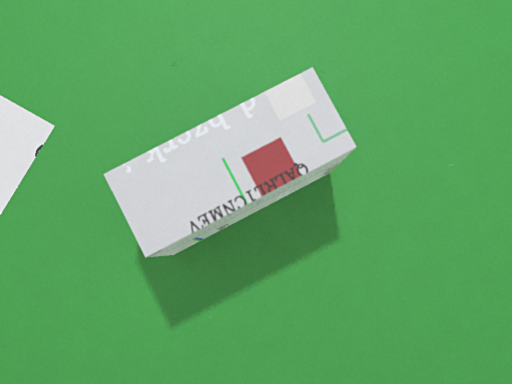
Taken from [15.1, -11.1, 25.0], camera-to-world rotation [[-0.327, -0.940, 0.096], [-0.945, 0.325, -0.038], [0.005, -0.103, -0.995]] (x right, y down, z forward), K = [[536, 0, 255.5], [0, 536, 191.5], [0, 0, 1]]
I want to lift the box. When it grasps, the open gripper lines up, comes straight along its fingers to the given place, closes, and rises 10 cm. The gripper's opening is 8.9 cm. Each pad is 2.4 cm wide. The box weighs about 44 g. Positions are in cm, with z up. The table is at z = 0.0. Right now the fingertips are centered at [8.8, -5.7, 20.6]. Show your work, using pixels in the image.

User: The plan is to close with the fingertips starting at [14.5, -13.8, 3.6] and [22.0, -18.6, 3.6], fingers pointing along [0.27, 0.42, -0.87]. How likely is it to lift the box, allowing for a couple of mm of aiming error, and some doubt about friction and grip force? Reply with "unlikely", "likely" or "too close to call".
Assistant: Open fingertips: [321, 239] and [369, 30]
Their height above the table: 3.6 cm
Way in: clear.
The fingers overlap it by 2.2 cm from their tips.
They only catch its edge, so the first finger pushes it aside.
Answer: unlikely
